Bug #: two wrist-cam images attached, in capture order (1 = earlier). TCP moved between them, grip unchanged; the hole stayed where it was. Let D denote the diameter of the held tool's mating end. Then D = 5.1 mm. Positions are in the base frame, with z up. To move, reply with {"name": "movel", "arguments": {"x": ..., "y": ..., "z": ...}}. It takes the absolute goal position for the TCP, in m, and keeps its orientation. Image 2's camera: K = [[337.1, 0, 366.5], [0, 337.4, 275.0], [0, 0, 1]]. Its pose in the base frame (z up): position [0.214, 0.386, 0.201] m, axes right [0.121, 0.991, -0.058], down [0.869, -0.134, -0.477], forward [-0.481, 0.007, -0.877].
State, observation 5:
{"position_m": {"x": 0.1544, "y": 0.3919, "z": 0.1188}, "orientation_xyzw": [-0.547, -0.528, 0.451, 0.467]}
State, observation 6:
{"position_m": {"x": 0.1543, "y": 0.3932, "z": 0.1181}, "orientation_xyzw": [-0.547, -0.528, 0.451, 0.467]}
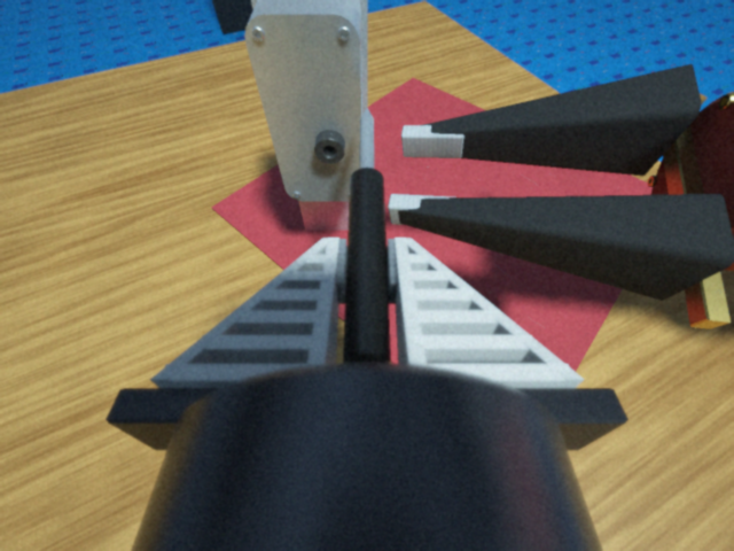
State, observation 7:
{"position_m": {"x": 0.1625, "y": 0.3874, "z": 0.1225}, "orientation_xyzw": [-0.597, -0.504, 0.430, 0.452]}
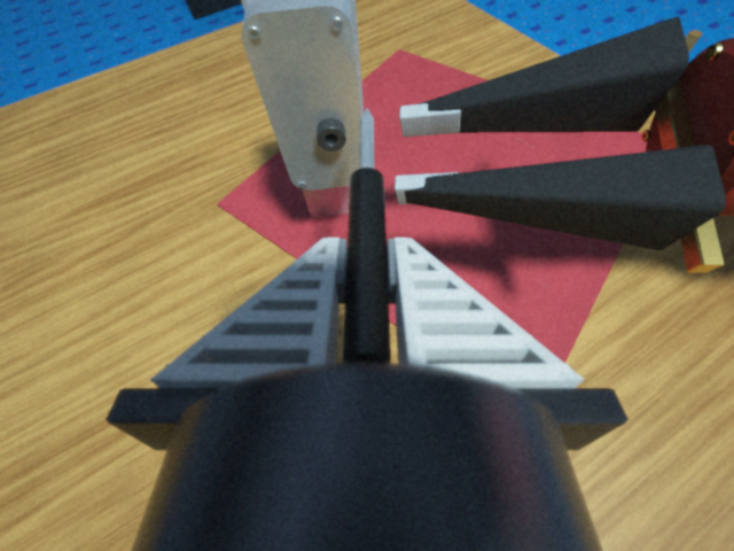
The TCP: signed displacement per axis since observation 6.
{"x": 0.0082, "y": -0.0058, "z": 0.0044}
